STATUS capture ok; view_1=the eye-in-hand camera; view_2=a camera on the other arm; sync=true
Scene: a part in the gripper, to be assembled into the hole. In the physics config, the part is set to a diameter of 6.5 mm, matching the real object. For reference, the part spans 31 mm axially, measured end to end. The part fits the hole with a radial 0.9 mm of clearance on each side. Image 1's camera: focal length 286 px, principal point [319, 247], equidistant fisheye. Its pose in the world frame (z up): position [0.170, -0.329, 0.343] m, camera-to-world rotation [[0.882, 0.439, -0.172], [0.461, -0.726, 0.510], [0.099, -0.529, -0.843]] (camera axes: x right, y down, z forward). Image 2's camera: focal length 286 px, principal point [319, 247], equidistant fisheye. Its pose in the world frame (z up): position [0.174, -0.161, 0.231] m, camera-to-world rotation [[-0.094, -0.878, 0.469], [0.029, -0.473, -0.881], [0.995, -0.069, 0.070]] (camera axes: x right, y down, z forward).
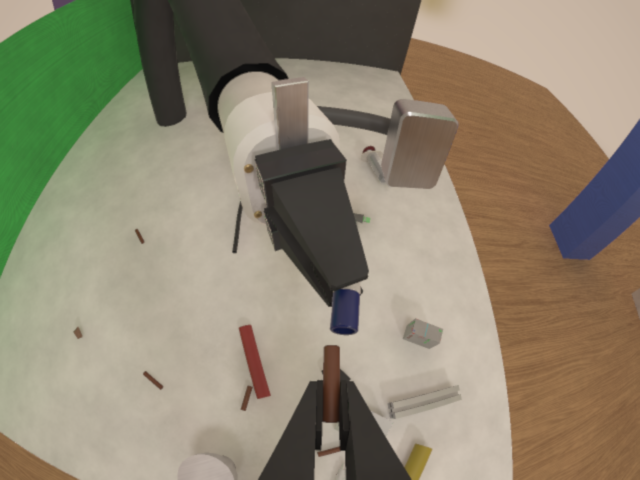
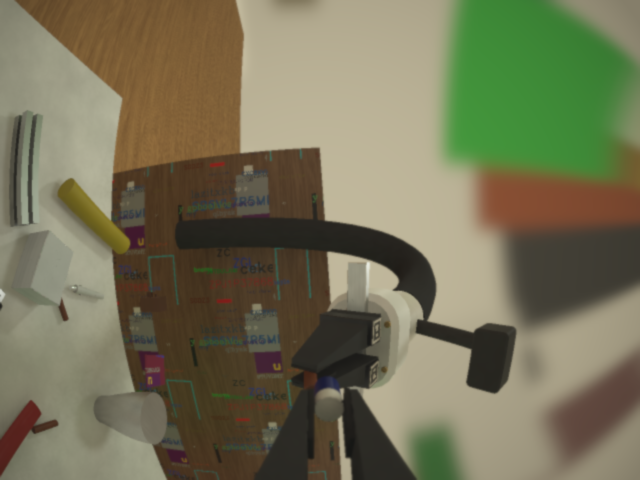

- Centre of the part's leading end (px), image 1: [331, 346]
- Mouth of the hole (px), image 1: [343, 331]
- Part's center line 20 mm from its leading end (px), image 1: [331, 395]
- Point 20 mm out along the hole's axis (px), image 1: [339, 382]
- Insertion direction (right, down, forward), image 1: [0.11, -0.81, 0.58]
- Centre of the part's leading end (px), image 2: [311, 391]
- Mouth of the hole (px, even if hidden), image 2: [326, 387]
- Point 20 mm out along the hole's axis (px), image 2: [325, 373]
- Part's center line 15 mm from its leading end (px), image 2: [310, 378]
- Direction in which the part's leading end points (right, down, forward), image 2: [0.06, -0.03, -1.00]
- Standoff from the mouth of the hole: 4.6 mm
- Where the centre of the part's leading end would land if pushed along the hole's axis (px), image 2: [311, 394]
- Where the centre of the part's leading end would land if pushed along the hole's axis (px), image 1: [332, 335]
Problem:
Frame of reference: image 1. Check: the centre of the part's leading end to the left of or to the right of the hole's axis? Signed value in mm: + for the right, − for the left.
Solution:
-4.2
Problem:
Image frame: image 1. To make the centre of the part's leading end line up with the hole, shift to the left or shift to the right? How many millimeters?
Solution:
4.2 mm right
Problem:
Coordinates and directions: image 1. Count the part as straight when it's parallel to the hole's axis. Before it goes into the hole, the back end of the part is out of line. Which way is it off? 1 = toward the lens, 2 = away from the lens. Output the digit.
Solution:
2
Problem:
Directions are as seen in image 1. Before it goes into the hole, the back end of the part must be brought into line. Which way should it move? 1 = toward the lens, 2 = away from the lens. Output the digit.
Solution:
1
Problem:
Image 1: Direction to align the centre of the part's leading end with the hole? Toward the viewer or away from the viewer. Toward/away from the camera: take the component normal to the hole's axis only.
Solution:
Toward
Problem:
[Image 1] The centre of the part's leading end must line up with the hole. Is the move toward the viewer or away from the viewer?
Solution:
Toward
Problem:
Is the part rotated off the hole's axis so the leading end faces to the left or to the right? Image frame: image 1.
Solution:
Left
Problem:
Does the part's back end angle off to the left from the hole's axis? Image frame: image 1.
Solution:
No
